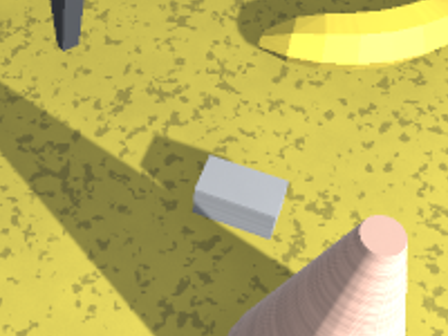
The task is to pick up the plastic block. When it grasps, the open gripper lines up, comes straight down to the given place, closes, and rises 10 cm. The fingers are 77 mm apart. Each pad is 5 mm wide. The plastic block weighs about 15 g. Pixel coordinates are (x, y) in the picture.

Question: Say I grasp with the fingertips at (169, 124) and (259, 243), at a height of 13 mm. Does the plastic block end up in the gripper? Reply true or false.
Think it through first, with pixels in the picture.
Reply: Way in: clear.
The fingers overlap it by 8 mm from their tips.
They meet a corner or a slope.
That's too steep for friction to hold.
Answer: false
